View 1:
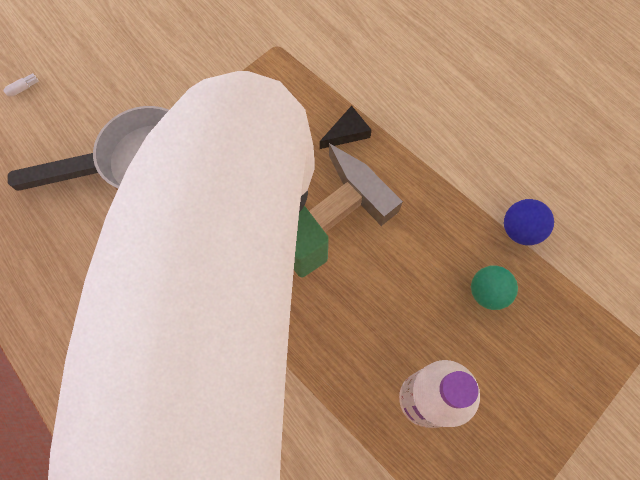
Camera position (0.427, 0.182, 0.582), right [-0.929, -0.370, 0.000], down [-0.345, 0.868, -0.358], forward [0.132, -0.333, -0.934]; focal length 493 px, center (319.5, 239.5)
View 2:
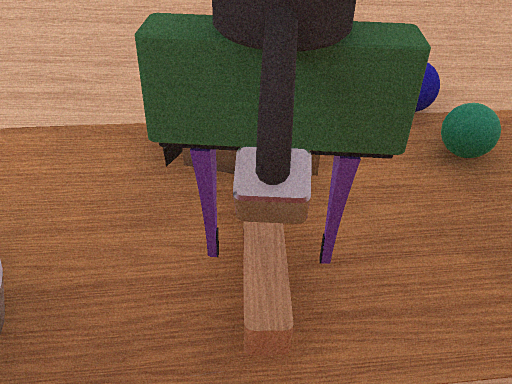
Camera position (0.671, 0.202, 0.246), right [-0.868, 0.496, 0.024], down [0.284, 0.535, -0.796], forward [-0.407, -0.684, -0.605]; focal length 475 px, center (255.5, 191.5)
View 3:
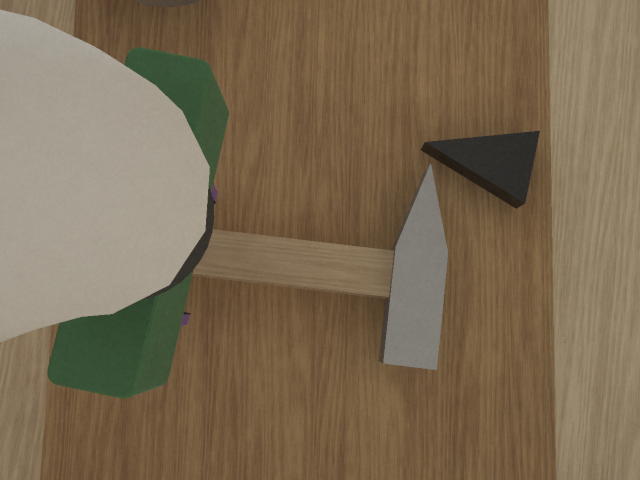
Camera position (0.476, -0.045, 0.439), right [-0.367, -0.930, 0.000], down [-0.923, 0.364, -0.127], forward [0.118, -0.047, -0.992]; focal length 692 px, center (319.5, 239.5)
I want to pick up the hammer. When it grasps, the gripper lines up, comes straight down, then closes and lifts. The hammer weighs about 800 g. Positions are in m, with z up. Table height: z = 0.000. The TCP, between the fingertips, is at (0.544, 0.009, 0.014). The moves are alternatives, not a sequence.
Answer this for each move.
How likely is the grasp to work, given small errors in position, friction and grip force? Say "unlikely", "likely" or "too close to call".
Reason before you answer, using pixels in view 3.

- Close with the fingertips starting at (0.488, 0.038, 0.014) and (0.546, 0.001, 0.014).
Open fingertips: (184, 360) and (210, 249)
Their height above the table: 0.014 m
Way in: a finger hits the hammer at (211, 247).
Answer: unlikely

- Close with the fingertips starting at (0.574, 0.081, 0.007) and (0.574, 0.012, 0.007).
Open fingertips: (75, 256) and (178, 215)
Their height above the table: 0.007 m
Way in: clear.
The fingers overlap it by 0.017 m from their tips.
They meet a corner or a slope.
That's too steep for friction to hold.
Answer: unlikely
